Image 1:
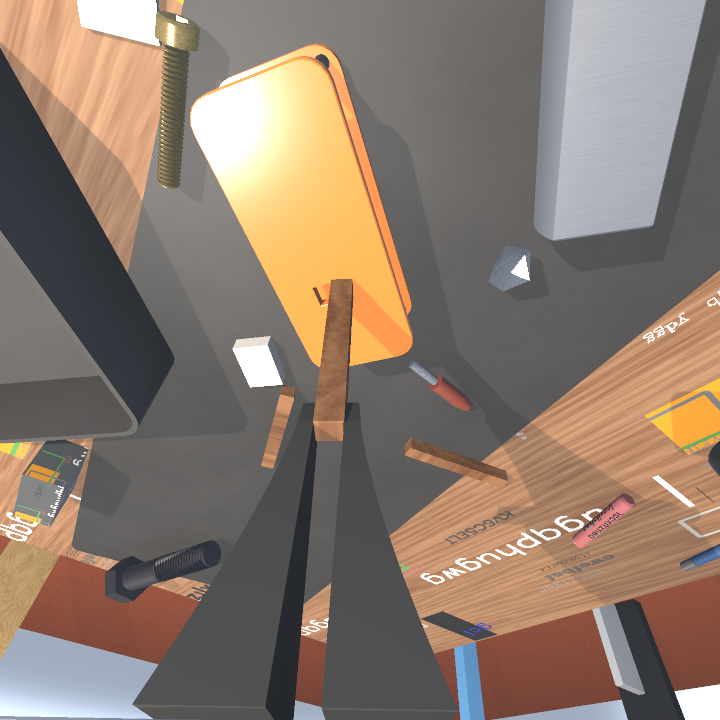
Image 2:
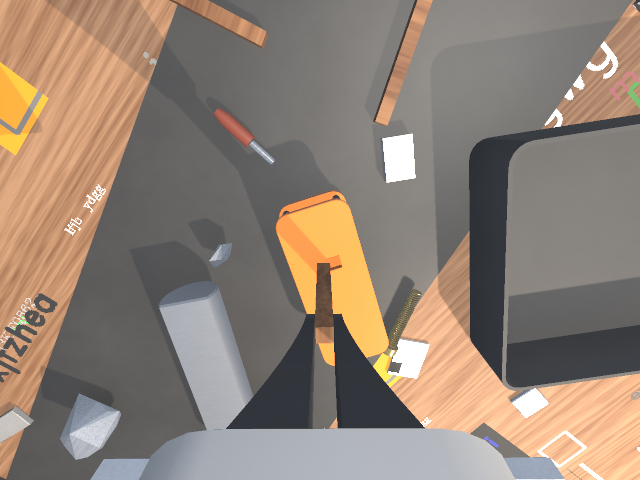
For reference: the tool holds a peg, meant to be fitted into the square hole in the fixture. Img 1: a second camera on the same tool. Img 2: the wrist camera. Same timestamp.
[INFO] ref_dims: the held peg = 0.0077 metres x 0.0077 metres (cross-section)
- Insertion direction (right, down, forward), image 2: [-0.03, -0.32, 0.95]
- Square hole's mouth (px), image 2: [333, 263]
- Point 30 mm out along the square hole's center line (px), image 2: [337, 285]
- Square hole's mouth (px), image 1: [326, 294]
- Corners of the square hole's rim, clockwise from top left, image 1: [312, 288], [333, 283], [340, 301], [320, 306]
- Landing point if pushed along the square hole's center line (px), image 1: [342, 287]
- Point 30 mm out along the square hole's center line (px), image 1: [316, 345]
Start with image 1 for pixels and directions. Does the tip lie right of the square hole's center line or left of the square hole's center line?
Right
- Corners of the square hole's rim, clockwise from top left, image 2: [325, 259], [338, 255], [342, 267], [329, 271]
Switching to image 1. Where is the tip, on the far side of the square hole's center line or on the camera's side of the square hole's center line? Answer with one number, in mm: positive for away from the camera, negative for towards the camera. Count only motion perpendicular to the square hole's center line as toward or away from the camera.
-4.5
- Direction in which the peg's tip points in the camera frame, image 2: [0.01, -0.32, 0.95]
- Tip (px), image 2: [323, 268]
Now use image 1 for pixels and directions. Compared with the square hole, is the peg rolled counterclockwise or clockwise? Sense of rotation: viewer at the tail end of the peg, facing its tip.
Clockwise
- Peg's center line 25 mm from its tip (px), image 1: [338, 329]
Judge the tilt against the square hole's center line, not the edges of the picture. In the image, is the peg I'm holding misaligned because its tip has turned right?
No
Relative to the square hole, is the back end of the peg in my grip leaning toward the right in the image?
Yes
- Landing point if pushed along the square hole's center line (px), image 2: [323, 268]
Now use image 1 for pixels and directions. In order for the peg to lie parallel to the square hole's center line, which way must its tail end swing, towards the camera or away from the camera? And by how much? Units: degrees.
0.4° away
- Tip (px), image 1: [342, 287]
